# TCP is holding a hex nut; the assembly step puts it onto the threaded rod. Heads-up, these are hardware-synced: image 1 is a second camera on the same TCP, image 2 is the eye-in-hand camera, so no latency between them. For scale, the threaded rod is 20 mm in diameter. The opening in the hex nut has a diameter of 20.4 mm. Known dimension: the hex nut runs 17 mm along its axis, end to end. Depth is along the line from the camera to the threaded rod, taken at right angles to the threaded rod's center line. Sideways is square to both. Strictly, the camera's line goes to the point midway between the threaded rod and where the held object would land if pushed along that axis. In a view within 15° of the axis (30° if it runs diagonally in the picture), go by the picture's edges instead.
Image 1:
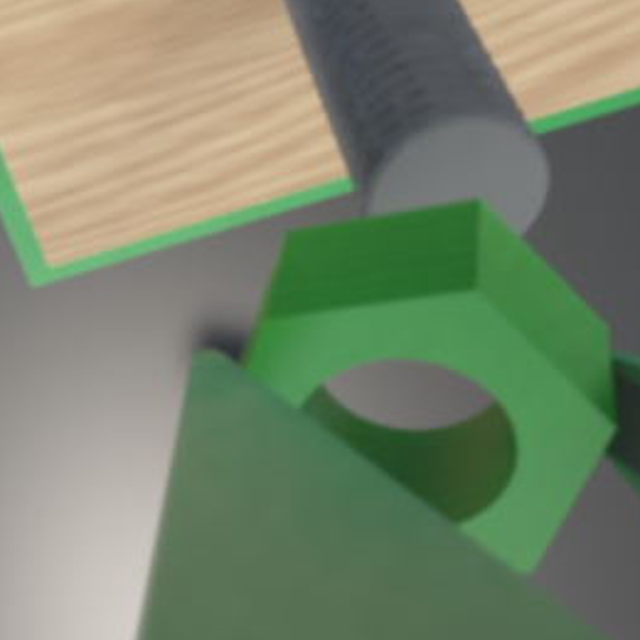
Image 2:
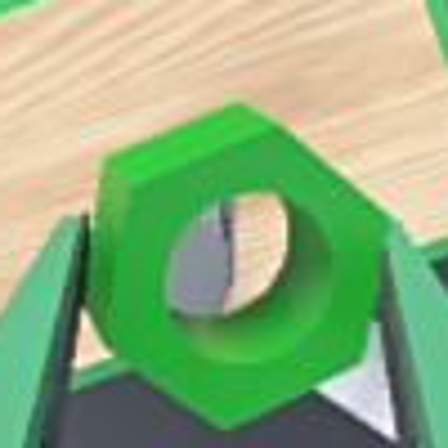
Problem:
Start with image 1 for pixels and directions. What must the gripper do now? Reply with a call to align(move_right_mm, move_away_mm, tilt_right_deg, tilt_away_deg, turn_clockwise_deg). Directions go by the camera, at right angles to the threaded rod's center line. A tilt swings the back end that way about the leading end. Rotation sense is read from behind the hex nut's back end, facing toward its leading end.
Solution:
align(10.0, -4.1, 13, 11, 0)

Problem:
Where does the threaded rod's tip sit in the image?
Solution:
(457, 197)

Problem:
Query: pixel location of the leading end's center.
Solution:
(411, 349)

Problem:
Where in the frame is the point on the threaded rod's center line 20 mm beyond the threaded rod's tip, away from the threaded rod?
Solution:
(510, 310)

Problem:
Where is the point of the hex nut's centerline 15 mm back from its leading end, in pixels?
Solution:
(403, 436)

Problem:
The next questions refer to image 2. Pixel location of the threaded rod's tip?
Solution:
(166, 272)

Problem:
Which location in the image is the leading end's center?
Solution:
(212, 240)

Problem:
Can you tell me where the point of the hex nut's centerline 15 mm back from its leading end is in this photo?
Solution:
(246, 274)

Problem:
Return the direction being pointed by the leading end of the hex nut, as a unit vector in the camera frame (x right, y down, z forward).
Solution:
[-0.30, -0.19, 0.94]

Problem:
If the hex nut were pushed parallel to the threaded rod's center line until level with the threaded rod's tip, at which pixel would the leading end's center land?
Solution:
(214, 215)

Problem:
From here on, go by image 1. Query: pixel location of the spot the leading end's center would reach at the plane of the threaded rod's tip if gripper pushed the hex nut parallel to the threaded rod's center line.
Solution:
(379, 261)
